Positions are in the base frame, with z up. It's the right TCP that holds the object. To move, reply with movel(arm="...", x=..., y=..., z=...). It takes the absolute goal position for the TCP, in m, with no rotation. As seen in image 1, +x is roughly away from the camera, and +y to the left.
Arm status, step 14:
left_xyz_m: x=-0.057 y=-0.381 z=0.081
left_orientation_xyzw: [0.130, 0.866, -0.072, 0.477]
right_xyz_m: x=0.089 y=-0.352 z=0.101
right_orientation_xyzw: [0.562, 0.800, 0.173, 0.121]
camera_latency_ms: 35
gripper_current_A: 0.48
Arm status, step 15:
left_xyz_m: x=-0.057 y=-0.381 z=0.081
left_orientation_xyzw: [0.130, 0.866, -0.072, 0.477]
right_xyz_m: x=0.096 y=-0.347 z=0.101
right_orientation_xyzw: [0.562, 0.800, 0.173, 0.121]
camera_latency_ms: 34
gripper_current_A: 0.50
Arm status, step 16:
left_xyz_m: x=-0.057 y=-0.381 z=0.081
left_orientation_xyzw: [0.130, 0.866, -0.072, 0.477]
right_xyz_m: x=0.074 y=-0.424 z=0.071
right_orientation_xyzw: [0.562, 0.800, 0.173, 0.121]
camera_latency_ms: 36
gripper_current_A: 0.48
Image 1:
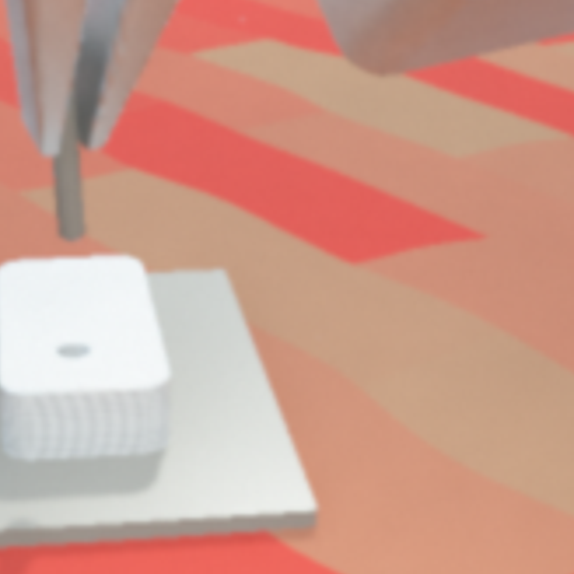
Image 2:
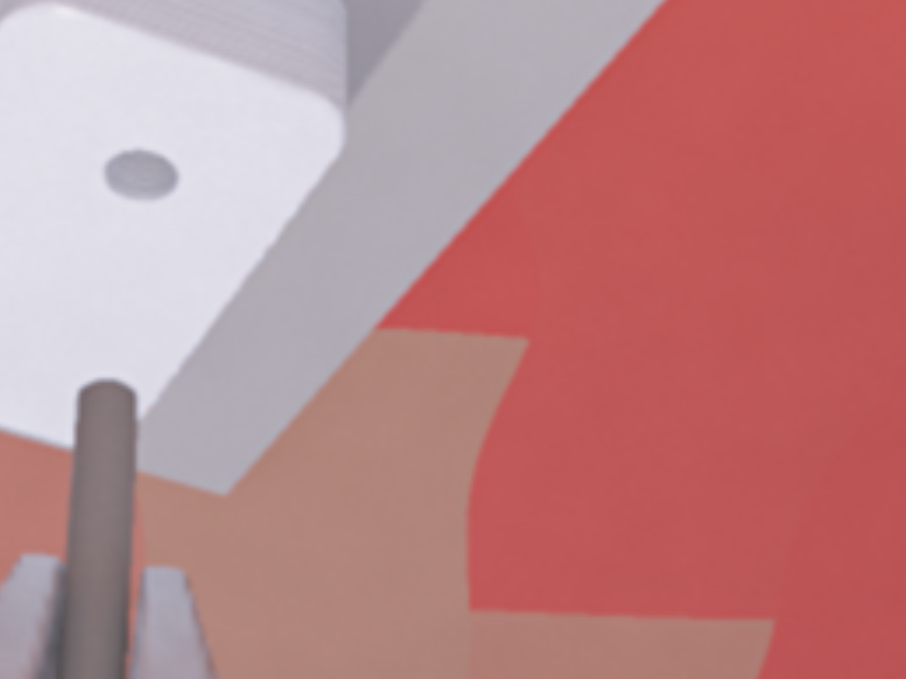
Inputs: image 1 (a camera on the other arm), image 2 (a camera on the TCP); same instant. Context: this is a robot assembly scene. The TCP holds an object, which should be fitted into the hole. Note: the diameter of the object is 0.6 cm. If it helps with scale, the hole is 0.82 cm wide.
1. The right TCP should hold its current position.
movel(arm="right", x=0.074, y=-0.424, z=0.071)

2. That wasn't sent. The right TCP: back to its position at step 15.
movel(arm="right", x=0.096, y=-0.347, z=0.101)
